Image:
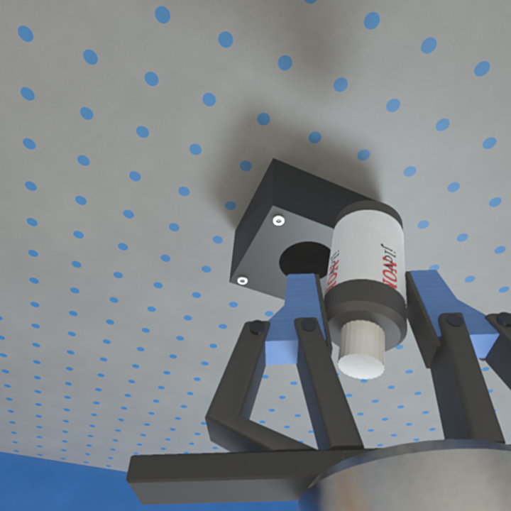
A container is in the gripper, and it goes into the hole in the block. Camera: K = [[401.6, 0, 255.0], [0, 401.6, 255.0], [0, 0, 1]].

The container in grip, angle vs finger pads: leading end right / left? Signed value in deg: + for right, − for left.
14
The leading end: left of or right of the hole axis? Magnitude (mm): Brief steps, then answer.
Leading end at (368,224), hole at (306,262)
Gap along the axis ≈ 15.6 mm
Pushed straight in, it lands at (362,202)
Its miss has a component of 64.0 px right
Scale that way ≈ 2.17 px/mm
Offset = 64.0 / 2.17 = 29.5 mm
=> right, 29.5 mm
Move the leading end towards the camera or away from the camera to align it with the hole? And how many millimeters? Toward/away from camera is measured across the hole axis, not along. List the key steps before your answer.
Leading end at (368,224), hole at (306,262)
Gap along the axis ≈ 15.6 mm
Pushed straight in, it lands at (362,202)
Its miss has a component of 49.9 px towards the camera
Scale that way ≈ 1.63 px/mm
Offset = 49.9 / 1.63 = 30.6 mm
=> away, 30.6 mm
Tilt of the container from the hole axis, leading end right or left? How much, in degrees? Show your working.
Leading end at (368,224)
50 mm back along its center line: (363,321)
If it were straight, that would be at (395,321)
The difference has a component of 31.7 px left
At about 3.24 px/mm, that's 31.7 / 3.24 = 9.8 mm
Its tail end leans asin(9.8 / 50) = 11° that way, so its leading end points right
=> right, 11°
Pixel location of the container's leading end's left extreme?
(340,225)
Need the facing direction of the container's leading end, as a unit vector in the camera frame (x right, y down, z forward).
[0.23, -0.68, 0.70]
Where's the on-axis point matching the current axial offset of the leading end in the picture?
(308,285)
